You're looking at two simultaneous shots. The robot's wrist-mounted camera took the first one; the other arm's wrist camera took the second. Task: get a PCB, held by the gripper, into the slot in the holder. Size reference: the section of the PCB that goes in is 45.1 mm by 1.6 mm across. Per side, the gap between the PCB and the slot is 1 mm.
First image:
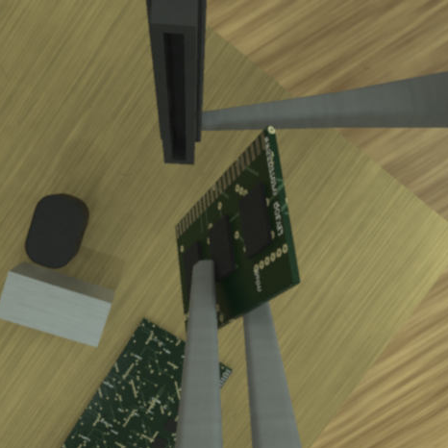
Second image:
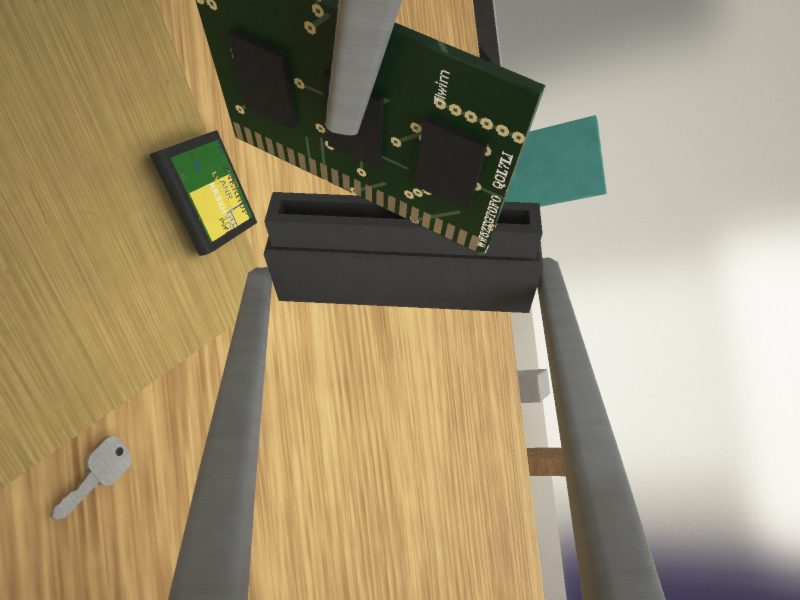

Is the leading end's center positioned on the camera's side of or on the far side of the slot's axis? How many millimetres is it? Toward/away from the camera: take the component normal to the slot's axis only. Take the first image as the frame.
6.5 mm to the far side

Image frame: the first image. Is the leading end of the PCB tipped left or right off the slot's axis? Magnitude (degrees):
8° left

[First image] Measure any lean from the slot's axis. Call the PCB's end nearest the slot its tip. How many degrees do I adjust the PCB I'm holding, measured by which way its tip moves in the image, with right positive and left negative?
8°

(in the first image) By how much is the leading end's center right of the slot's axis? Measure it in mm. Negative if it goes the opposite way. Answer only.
+9.5

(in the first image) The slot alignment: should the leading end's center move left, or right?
Left

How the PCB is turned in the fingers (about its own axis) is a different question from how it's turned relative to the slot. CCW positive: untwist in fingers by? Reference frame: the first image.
+29°

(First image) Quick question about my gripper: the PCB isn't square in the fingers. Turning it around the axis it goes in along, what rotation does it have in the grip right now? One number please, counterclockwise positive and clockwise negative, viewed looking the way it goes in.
-29°

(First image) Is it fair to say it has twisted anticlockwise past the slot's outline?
No

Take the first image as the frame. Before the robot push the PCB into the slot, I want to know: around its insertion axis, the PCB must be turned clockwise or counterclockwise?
Counterclockwise

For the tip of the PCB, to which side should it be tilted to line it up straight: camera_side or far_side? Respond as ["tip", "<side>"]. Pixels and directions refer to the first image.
["tip", "camera_side"]

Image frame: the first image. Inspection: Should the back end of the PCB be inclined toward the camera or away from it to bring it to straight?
The back end should be inclined 4° away from the camera.

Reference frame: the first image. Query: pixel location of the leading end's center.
(217, 183)

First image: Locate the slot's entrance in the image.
(176, 109)

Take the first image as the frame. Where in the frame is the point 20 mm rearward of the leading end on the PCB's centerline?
(227, 267)

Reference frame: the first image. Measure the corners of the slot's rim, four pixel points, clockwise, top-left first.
(163, 32), (184, 34), (186, 160), (172, 160)

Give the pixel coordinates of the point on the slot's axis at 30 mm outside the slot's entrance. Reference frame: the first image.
(169, 241)

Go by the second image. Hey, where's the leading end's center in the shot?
(357, 191)

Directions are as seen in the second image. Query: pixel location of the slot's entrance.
(403, 212)

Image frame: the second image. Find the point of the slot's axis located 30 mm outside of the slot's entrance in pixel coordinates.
(401, 63)

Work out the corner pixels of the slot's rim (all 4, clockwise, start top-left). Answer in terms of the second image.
(281, 199), (529, 210), (530, 224), (277, 213)

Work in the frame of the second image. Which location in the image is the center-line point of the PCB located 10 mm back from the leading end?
(356, 147)

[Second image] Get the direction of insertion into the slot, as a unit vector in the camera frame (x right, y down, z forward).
[0.00, 0.57, 0.82]

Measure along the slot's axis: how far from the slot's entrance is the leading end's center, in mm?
13.7 mm

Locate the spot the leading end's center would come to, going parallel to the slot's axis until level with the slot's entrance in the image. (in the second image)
(363, 248)

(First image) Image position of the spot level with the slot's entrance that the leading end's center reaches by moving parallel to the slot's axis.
(219, 128)
